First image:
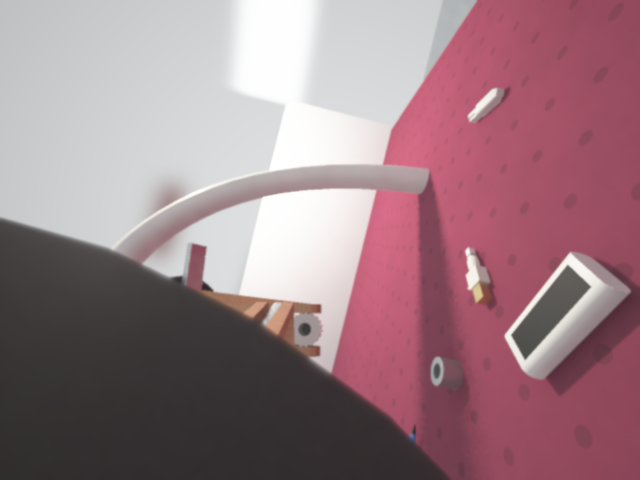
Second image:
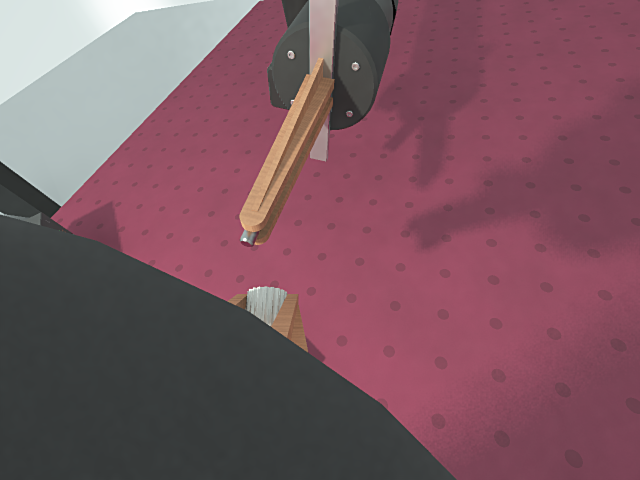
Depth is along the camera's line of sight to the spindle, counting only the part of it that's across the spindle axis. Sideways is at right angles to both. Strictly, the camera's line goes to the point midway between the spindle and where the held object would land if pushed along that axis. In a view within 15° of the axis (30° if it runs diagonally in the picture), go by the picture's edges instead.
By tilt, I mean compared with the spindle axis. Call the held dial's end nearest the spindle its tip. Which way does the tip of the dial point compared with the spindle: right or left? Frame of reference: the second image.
Left
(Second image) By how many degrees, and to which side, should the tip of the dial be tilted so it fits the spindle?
16° to the right
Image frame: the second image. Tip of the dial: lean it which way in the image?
Right
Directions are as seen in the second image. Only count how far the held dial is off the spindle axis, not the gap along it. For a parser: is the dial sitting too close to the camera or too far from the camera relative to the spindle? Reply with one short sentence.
It is too far from the camera.
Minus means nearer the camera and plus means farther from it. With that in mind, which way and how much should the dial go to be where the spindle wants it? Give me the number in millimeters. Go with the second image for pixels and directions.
-7.0 mm
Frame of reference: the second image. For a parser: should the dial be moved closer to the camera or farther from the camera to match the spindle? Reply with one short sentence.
It should be moved closer to the camera.
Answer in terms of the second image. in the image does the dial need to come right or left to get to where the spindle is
left
